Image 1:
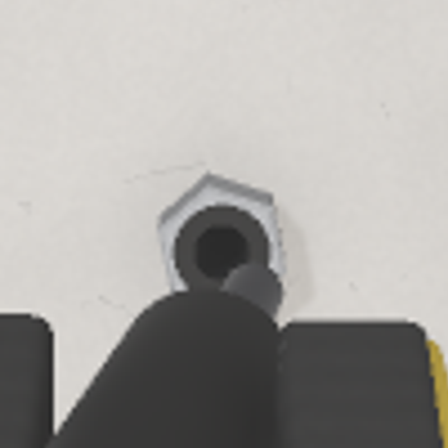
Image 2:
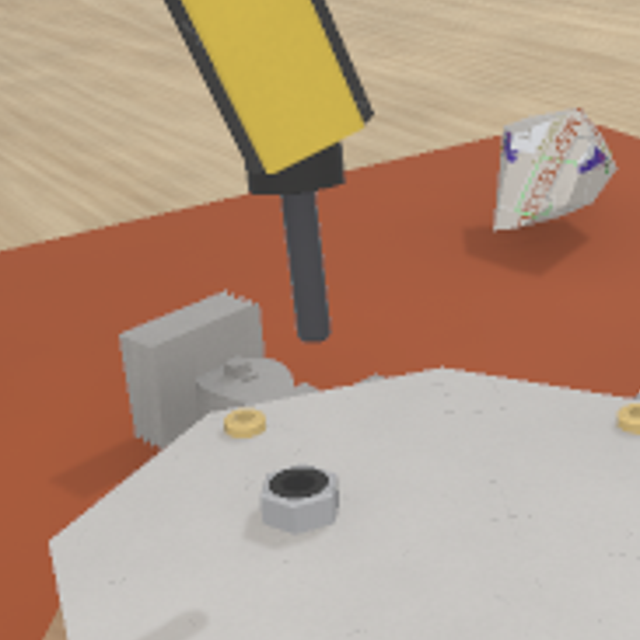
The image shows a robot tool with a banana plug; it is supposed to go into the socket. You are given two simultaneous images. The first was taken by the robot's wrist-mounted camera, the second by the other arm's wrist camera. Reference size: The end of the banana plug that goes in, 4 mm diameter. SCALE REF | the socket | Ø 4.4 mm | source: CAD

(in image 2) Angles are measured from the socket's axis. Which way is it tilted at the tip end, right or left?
right
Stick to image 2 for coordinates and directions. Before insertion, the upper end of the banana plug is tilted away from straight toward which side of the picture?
Left
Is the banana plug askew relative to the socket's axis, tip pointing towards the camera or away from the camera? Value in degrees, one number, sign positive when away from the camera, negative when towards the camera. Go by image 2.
-10
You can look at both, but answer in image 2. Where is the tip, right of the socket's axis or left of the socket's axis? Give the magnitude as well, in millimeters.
3.5 mm right
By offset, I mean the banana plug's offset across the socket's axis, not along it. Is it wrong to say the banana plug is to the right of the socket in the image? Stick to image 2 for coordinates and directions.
No
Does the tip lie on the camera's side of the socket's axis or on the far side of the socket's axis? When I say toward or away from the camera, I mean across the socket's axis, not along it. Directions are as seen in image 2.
Camera's side
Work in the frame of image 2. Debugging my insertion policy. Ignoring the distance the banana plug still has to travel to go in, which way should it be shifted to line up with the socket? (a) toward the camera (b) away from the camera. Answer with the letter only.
b
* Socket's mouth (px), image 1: (221, 252)
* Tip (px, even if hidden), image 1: (255, 289)
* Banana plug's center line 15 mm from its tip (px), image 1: (216, 363)
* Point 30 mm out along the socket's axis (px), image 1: (225, 388)
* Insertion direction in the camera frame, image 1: [-0.01, -0.05, 1.00]
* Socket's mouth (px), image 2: (298, 482)
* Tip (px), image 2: (315, 340)
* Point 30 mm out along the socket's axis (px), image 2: (277, 259)
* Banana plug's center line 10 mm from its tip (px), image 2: (305, 256)
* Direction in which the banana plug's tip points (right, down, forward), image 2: [0.10, 0.94, 0.32]
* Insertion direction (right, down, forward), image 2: [0.06, 0.88, 0.48]
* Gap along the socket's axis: 20.2 mm
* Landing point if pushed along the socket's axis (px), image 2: (327, 486)
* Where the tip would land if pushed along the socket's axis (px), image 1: (249, 211)
